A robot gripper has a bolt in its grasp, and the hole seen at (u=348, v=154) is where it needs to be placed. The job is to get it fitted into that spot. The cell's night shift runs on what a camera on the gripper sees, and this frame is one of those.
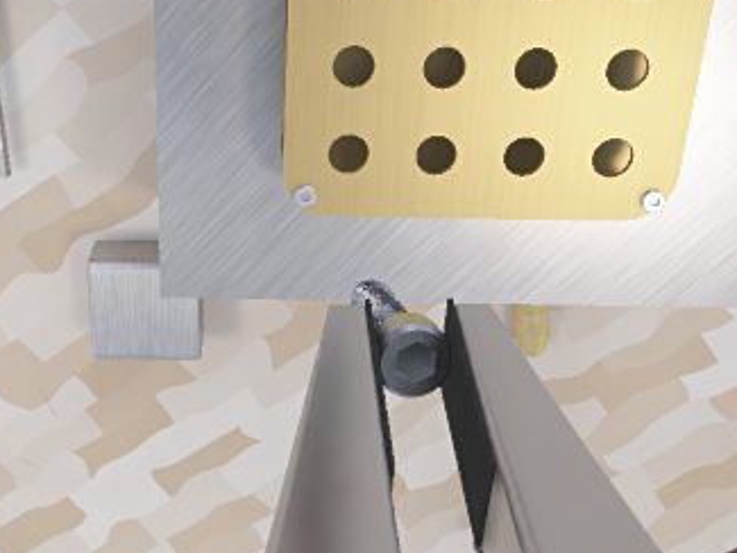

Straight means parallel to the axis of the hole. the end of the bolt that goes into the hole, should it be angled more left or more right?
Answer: right

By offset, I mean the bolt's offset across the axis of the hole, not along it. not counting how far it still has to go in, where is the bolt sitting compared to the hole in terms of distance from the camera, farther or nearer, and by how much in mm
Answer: farther, 10.6 mm

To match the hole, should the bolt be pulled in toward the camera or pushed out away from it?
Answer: Pulled in

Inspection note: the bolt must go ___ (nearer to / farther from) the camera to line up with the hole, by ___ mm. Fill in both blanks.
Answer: Nearer to, 10.6 mm

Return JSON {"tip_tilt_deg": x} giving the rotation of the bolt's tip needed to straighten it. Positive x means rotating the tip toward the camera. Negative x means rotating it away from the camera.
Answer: {"tip_tilt_deg": 4.8}

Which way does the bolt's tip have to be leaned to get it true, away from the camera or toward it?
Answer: Toward

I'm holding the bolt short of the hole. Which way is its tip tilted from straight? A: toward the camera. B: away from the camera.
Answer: B

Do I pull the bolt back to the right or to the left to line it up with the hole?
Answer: right
